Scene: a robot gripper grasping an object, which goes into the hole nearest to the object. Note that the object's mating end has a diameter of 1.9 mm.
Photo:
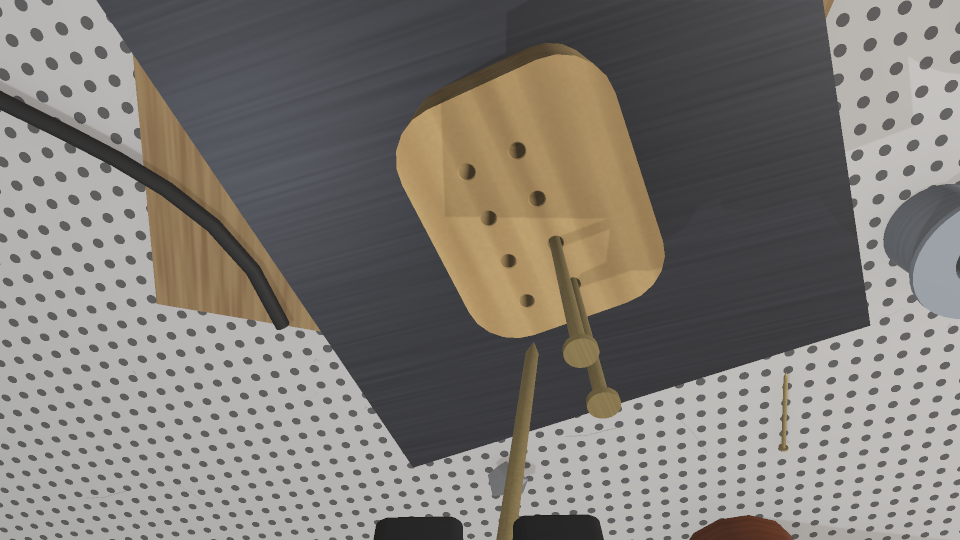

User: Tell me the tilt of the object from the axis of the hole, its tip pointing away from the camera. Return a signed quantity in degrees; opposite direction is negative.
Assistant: +1
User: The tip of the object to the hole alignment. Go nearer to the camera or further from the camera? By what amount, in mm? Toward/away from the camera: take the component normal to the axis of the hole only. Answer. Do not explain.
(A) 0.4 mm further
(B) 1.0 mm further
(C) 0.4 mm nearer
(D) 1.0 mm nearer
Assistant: B
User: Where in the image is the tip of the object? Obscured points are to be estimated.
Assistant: (533, 343)
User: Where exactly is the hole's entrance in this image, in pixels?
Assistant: (526, 301)
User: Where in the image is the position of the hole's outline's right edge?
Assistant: (533, 300)
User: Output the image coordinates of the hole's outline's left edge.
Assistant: (519, 301)
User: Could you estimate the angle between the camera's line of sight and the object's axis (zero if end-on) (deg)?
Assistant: 35
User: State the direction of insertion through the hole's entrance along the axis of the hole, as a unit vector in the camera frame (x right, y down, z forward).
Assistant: [0.02, -0.46, 0.89]
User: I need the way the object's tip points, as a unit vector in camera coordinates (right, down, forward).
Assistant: [0.16, -0.45, 0.88]
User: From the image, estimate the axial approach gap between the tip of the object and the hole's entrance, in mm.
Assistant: 14.5
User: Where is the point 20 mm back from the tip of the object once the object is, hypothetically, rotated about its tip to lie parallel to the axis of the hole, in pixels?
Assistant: (543, 438)
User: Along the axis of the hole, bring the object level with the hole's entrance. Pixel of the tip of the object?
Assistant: (528, 296)
